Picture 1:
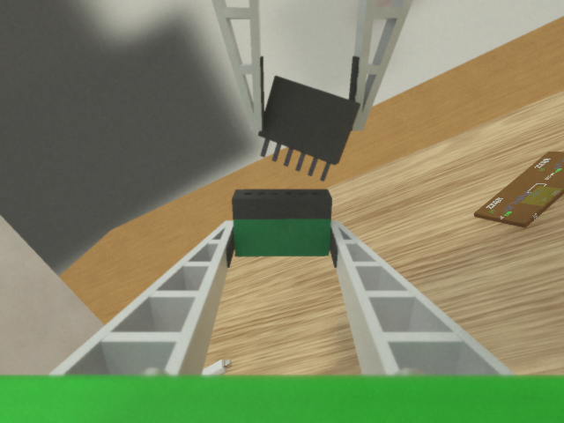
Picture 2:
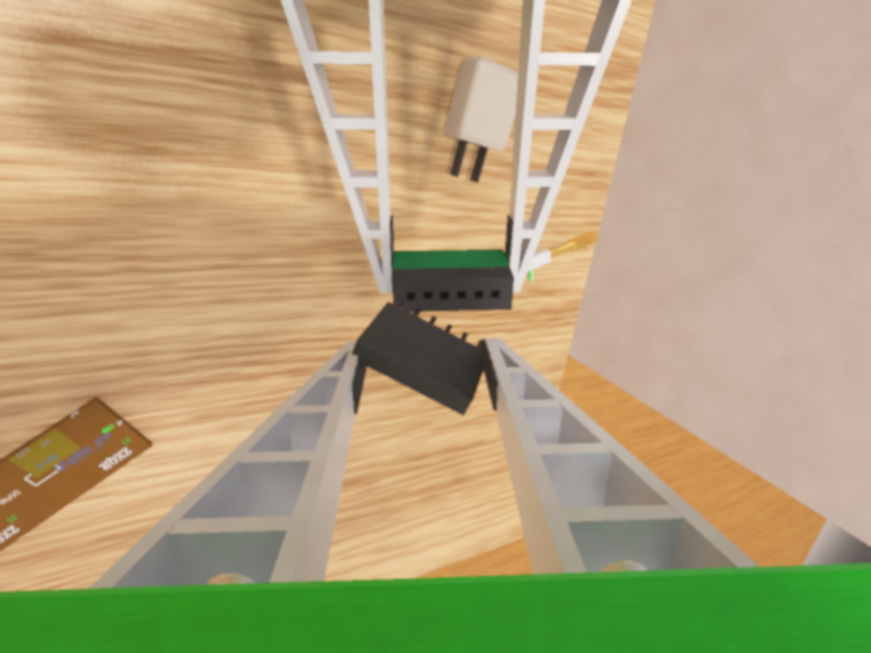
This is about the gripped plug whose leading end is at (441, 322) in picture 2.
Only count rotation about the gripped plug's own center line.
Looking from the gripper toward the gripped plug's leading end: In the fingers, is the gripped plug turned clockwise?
Yes
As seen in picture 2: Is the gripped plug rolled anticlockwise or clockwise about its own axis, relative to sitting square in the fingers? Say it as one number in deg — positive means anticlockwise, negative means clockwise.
-23
